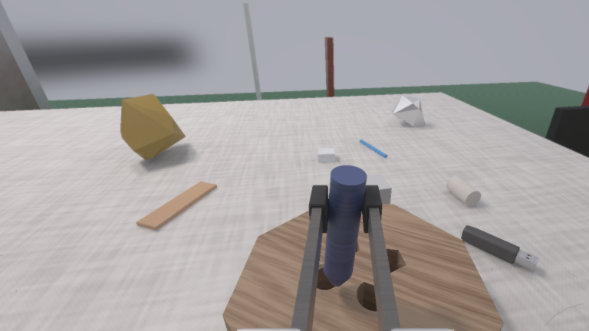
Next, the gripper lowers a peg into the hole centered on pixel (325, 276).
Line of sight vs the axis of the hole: 41°

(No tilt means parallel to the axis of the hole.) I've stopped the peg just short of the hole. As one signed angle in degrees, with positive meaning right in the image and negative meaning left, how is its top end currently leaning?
5°

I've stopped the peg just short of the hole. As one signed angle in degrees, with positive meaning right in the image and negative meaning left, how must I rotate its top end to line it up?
-5°

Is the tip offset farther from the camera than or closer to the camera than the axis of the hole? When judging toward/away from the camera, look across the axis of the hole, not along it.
Closer
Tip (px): (337, 280)
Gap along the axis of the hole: 5.8 mm
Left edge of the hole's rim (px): (311, 277)

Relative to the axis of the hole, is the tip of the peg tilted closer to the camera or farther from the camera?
Farther
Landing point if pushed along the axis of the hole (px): (337, 288)
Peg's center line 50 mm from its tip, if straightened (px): (335, 196)
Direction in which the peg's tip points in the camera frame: [-0.09, 0.86, 0.51]

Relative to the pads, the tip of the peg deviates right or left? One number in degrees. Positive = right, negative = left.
-5
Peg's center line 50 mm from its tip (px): (345, 202)
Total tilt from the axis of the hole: 6°
